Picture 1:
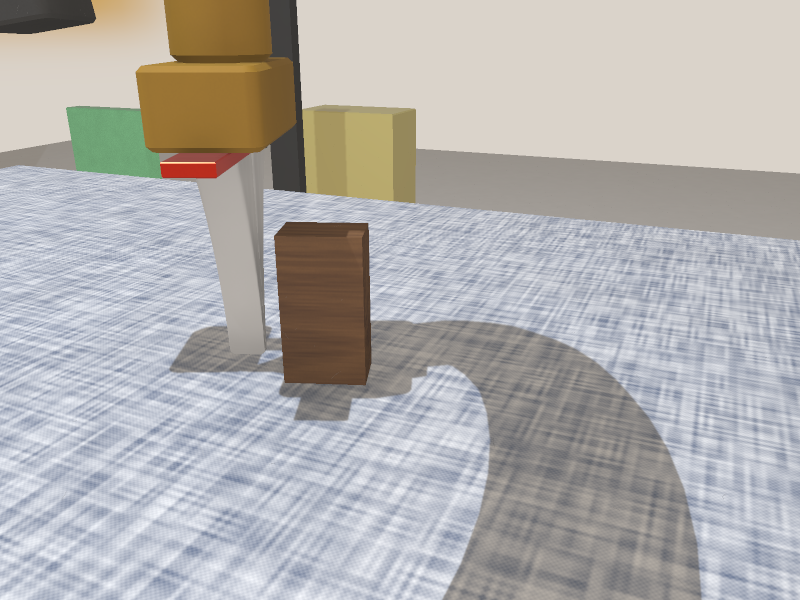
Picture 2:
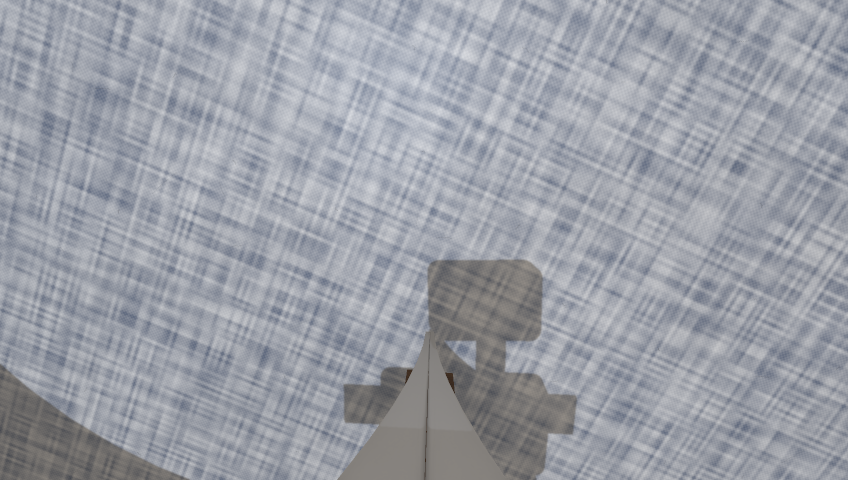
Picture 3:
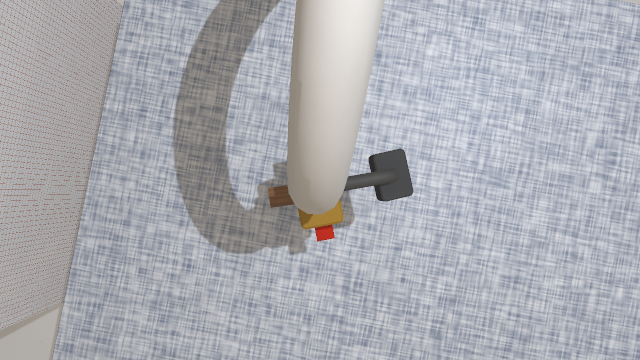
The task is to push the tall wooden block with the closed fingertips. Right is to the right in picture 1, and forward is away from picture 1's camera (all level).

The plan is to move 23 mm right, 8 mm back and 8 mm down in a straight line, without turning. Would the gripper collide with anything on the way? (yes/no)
yes
